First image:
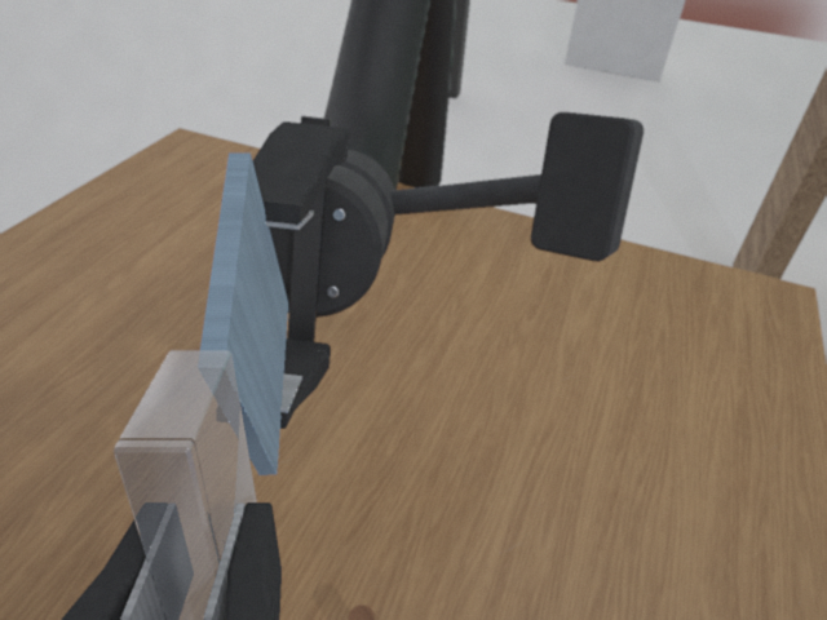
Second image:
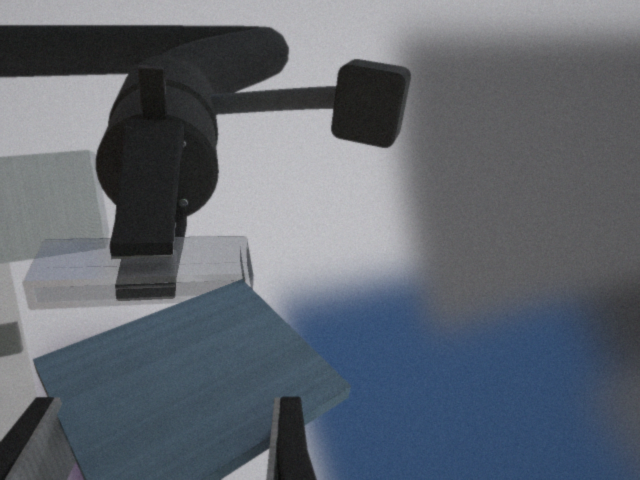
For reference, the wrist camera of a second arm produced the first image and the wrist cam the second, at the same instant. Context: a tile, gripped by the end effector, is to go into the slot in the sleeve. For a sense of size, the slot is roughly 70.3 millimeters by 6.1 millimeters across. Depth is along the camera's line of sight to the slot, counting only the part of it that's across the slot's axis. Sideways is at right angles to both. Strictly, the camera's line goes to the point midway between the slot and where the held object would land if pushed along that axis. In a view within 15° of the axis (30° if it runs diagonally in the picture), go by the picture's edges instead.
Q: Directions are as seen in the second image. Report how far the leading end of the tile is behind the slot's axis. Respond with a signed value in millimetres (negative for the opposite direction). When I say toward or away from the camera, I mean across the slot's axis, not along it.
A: -1
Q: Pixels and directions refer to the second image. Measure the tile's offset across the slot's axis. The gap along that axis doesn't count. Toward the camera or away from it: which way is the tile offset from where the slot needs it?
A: Toward
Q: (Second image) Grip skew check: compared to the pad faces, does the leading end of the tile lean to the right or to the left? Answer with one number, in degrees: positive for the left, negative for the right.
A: 40
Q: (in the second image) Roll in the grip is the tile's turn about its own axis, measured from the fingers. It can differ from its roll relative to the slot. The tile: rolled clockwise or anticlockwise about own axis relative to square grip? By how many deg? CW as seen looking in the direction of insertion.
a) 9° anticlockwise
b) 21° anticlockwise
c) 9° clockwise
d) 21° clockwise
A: c
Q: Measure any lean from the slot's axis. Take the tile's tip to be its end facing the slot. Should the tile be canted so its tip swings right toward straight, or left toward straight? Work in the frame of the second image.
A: Right
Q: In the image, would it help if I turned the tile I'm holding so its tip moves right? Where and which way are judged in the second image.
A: Yes
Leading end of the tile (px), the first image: [244, 432]
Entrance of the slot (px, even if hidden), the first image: [227, 492]
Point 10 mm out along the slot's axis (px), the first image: [238, 460]
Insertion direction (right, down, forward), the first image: [0.00, 0.50, -0.86]
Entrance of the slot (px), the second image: [145, 291]
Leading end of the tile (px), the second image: [151, 319]
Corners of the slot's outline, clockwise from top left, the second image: [33, 288], [245, 280], [244, 293], [37, 302]
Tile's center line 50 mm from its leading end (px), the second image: [232, 430]
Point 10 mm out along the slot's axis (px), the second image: [142, 309]
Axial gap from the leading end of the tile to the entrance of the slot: 16 mm
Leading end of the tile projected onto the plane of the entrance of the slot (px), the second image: [154, 289]
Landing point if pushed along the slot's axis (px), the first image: [228, 482]
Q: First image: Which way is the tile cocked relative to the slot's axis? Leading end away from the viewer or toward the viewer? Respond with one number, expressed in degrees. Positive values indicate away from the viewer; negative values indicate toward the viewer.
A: 26
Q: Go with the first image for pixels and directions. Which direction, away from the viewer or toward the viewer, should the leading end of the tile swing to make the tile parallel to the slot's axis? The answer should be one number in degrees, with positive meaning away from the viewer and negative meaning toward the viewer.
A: -26
